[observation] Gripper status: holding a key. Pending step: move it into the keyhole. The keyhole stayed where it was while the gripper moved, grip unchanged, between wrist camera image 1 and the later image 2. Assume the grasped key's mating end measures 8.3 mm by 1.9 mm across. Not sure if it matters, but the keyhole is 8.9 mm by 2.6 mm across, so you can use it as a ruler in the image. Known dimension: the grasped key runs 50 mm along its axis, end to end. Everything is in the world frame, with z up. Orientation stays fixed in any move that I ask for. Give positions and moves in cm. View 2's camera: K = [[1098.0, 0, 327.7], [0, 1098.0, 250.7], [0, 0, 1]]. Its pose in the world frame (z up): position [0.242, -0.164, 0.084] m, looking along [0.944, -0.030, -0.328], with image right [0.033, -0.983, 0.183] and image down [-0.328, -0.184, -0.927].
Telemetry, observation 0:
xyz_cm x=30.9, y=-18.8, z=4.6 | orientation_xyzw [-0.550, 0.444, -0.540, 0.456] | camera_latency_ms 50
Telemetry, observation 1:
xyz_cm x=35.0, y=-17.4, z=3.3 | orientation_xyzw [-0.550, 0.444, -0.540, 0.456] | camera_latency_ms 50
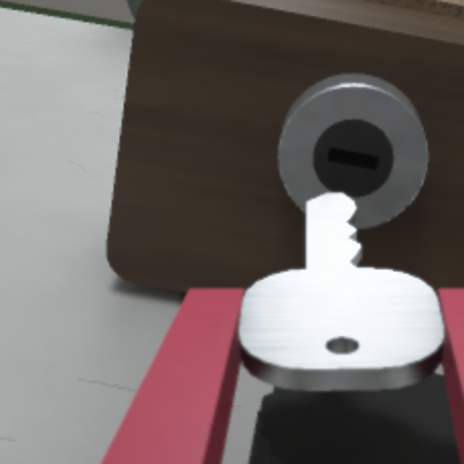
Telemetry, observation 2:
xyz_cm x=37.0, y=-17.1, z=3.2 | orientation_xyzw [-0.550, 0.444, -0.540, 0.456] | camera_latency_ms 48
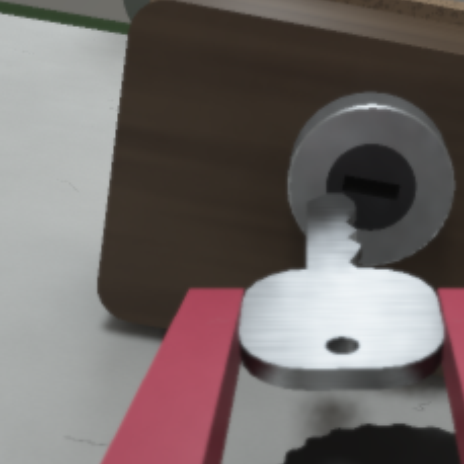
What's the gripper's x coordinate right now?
37.0
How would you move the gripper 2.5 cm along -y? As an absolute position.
x=37.0, y=-19.6, z=3.2
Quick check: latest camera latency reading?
48 ms
